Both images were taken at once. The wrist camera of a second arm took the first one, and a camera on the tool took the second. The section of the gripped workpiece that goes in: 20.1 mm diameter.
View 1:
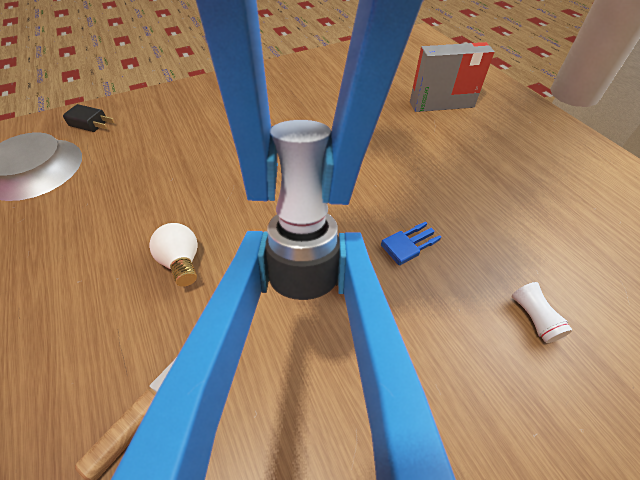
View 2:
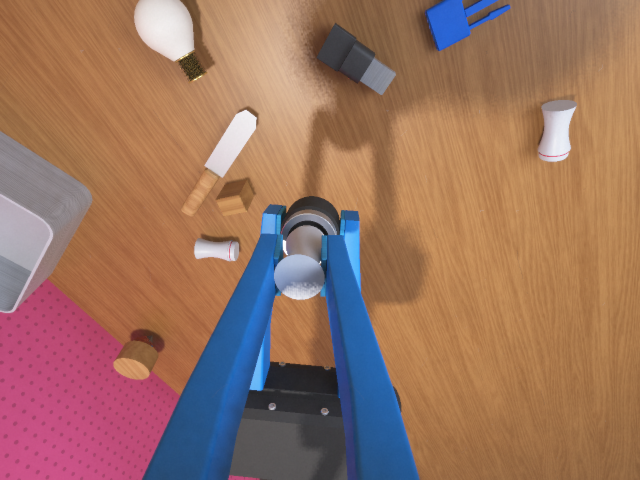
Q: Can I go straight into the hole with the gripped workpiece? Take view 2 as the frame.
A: Yes. It's lined up and straight, so guide it straight in.
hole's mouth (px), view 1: [302, 225]
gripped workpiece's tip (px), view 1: [302, 220]
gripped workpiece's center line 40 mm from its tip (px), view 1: [300, 131]
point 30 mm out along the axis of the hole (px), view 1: [301, 162]
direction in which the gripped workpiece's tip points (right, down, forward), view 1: [-0.01, 0.80, 0.61]
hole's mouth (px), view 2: [308, 240]
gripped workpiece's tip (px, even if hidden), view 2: [307, 242]
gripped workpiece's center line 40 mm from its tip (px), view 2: [299, 277]
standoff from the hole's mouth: 3 mm
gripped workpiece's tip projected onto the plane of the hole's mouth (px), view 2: [308, 240]
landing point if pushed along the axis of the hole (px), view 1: [302, 225]
